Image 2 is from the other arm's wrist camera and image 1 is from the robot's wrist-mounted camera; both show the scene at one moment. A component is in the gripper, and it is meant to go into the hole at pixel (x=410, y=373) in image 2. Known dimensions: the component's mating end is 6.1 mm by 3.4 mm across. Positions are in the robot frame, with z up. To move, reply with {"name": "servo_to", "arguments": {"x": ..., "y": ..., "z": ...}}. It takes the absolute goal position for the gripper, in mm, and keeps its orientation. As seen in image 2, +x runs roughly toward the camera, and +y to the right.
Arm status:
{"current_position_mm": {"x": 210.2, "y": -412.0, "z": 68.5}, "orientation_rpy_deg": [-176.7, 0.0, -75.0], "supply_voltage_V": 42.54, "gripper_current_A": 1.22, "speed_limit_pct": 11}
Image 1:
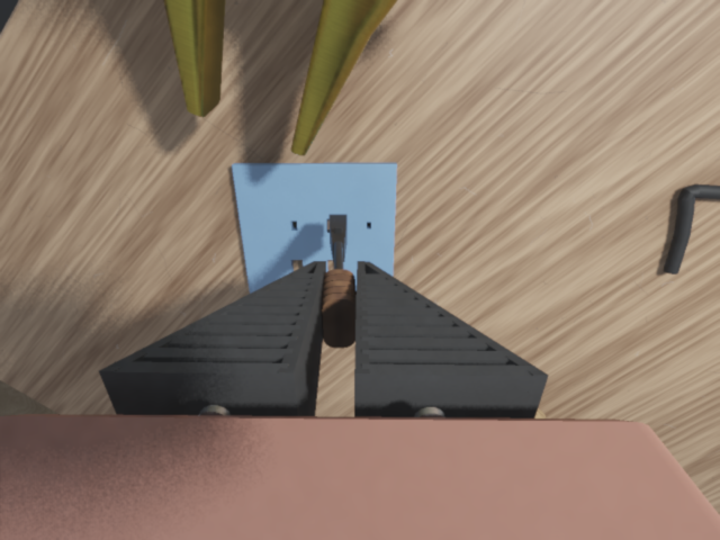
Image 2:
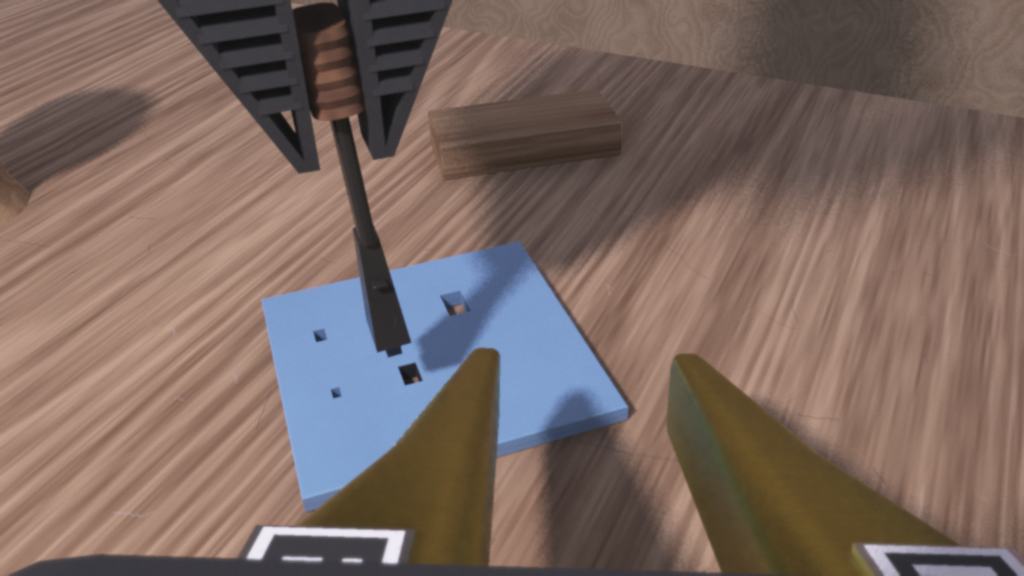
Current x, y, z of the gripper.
{"x": 210.2, "y": -412.0, "z": 68.5}
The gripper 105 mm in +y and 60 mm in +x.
{"name": "servo_to", "arguments": {"x": 270.2, "y": -307.0, "z": 68.5}}
